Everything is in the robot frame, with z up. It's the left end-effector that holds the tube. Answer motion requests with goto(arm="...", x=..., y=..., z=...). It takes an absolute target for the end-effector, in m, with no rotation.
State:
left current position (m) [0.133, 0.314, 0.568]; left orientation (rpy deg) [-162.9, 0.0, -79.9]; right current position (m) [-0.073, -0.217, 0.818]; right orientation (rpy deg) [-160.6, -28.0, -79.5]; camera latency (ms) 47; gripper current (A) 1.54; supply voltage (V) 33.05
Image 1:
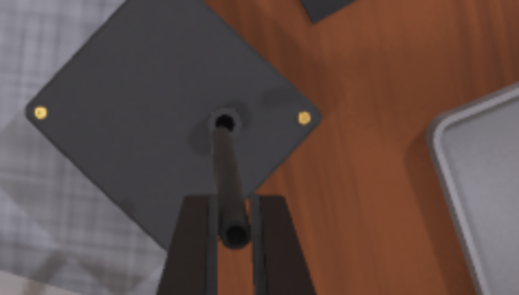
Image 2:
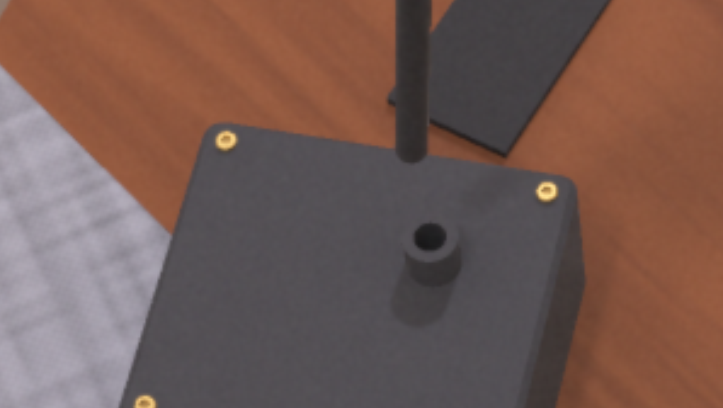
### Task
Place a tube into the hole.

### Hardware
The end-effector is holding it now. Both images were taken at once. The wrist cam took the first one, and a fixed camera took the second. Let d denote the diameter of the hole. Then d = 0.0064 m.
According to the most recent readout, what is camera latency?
47 ms
